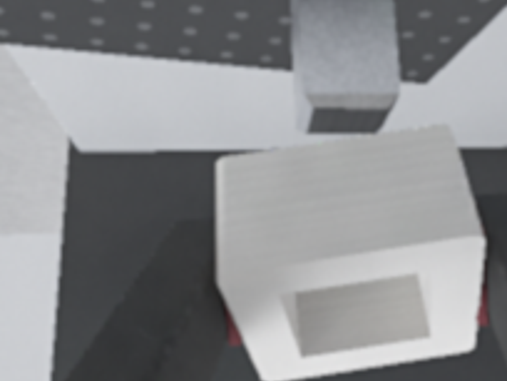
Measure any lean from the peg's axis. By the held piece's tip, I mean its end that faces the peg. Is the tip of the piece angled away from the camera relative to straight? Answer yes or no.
yes
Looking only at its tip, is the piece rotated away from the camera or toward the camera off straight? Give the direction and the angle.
Away from the camera, 21.4°
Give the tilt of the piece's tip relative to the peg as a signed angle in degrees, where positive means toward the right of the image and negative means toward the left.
-4.5°
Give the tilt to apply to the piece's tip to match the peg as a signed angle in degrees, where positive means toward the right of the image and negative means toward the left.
+4.5°
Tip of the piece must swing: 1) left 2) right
2
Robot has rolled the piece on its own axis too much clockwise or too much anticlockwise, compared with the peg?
anticlockwise
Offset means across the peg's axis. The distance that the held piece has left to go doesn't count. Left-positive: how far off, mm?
1.0 mm
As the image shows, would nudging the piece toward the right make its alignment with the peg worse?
No
